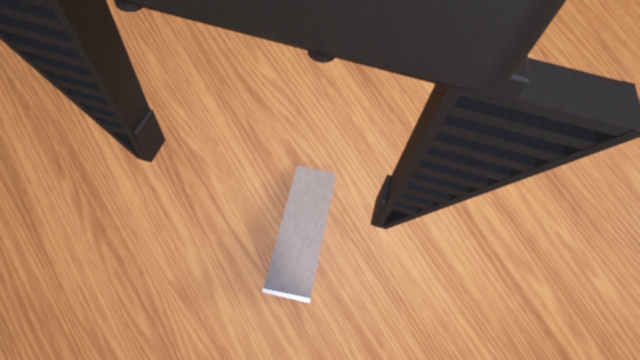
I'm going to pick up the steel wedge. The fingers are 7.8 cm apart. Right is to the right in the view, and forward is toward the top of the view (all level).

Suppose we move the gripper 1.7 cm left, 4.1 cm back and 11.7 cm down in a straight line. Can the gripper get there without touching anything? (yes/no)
yes
